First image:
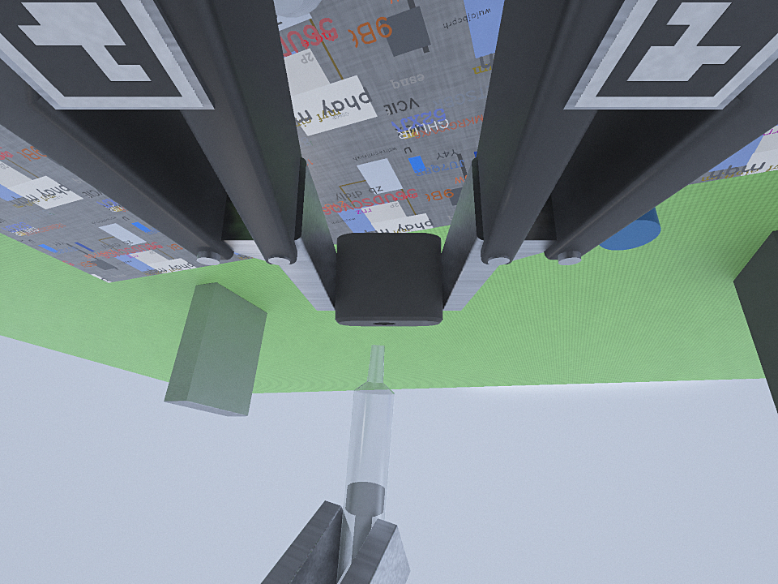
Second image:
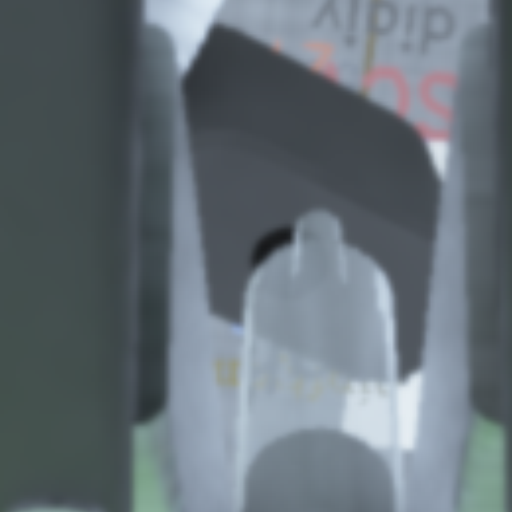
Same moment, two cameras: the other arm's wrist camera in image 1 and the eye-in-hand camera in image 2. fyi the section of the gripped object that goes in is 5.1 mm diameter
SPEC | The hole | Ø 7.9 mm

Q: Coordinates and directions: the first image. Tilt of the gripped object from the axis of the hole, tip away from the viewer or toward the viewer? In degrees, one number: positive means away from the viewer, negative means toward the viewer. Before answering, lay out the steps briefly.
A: Tip at (378, 345)
50 mm back along its center line: (364, 511)
If it were straight, that would be at (377, 515)
The difference has a component of 3.7 px away from the viewer
At about 1.14 px/mm, that's 3.7 / 1.14 = 3.2 mm
Its rear end leans asin(3.2 / 50) = 4° that way, so its tip points toward the viewer
Answer: -4
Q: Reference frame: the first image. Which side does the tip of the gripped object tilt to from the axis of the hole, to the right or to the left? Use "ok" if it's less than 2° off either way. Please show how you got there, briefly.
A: Tip at (378, 345)
50 mm back along its center line: (364, 511)
If it were straight, that would be at (377, 515)
The difference has a component of 13.5 px to the left
At about 3.35 px/mm, that's 13.5 / 3.35 = 4.0 mm
Its rear end leans asin(4.0 / 50) = 5° that way, so its tip points to the right
Answer: right
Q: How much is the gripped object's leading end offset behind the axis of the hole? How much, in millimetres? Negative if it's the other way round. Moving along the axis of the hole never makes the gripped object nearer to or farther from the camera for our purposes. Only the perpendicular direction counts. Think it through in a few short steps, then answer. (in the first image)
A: The first image: tip at (378, 345), hole at (384, 323)
The second image: tip at (318, 230), hole at (289, 263)
Let g be the gap along the axis, d the offset away from the first image's camera, and s the offset to the right in the first image
s ≈ -1.9 mm
In the first image it looks 6.8 mm out along the axis: 0.99 g + 0.11 d = 6.8
In the second image it looks 3.2 mm across the axis (right is positive): -0.66 d + 0.75 s = 3.2
Solving: g = 7.6 mm, d = -7.0 mm
Answer: -7.0
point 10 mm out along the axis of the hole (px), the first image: (384, 353)
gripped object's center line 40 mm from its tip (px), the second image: (319, 468)
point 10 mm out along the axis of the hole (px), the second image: (299, 311)
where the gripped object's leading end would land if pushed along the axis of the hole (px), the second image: (310, 195)
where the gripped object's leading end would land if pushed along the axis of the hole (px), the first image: (378, 321)
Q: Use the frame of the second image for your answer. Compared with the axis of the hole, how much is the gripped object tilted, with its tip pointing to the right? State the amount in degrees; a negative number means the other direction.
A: 6
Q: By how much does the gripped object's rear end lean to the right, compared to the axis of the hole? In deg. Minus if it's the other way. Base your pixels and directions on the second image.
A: -6
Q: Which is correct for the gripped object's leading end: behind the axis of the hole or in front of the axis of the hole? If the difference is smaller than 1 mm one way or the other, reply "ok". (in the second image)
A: in front
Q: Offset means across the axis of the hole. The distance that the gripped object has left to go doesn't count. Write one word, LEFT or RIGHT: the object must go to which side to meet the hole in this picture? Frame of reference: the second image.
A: LEFT
